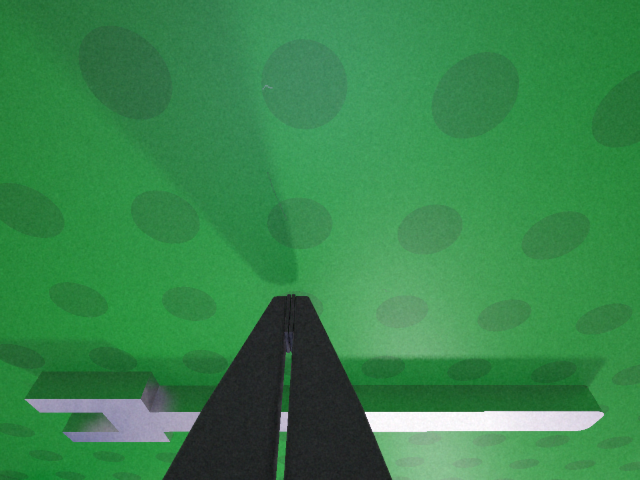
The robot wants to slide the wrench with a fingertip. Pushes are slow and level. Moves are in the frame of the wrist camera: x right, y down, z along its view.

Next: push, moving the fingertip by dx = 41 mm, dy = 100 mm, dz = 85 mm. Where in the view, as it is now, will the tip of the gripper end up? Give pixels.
(370, 443)

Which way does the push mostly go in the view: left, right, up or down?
down

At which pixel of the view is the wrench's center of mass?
(300, 408)

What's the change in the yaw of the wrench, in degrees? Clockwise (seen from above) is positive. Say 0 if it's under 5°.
27

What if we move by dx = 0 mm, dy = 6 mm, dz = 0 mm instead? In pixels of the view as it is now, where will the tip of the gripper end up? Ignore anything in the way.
(292, 321)
